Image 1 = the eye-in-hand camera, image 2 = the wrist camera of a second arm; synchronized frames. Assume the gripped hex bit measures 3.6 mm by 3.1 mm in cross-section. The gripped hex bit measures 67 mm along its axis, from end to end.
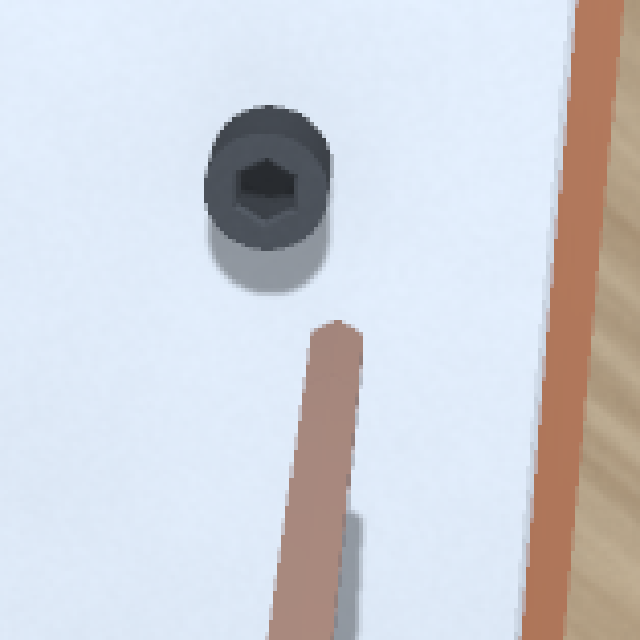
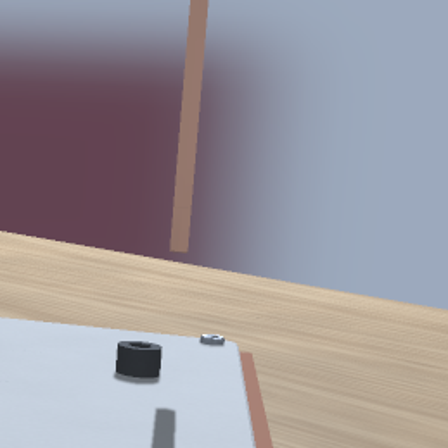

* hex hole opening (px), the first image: [265, 192]
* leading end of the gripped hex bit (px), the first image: [337, 345]
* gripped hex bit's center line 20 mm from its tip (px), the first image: [319, 493]
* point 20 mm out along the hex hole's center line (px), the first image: [242, 311]
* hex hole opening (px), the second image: [139, 345]
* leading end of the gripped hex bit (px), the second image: [178, 251]
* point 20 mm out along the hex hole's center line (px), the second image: [148, 239]
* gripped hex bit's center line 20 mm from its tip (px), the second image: [187, 142]
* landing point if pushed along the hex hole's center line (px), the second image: [170, 351]
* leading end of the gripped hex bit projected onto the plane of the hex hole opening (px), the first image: [350, 232]
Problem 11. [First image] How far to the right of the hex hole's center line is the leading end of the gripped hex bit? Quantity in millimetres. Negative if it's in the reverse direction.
5.8
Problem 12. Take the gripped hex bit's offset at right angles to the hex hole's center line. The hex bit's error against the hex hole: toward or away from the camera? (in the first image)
Away
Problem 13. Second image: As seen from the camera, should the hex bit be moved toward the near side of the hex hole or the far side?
far
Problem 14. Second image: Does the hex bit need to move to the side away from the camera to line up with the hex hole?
Yes
